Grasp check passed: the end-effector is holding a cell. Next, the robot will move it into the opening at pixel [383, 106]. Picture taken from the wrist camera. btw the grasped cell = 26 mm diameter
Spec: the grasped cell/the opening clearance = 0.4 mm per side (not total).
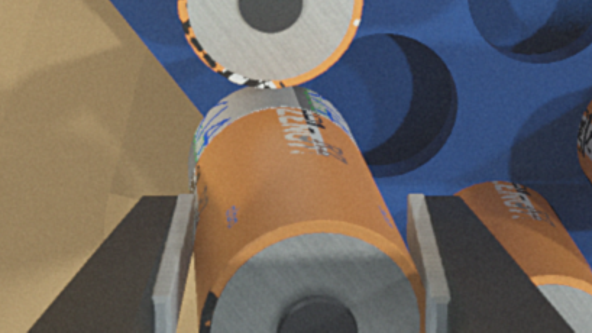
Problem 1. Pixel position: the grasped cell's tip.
(271, 162)
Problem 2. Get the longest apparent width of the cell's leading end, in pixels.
168
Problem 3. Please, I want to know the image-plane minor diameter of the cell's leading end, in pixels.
156
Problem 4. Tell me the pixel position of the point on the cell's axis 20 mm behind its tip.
(286, 216)
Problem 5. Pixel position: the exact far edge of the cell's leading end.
(290, 237)
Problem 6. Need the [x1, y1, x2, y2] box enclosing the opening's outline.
[307, 33, 457, 177]
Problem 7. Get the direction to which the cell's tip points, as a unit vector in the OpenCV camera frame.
[-0.12, -0.18, 0.98]
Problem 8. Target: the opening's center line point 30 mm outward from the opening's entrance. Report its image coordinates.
(408, 172)
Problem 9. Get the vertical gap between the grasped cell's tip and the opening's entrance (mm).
23
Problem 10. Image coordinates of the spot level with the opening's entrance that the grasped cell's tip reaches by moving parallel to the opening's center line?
(267, 112)
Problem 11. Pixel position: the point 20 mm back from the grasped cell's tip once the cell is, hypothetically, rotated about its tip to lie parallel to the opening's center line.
(275, 217)
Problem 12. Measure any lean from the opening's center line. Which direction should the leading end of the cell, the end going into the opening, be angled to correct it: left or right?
right
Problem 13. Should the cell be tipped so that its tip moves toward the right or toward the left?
Its tip should move toward the right.
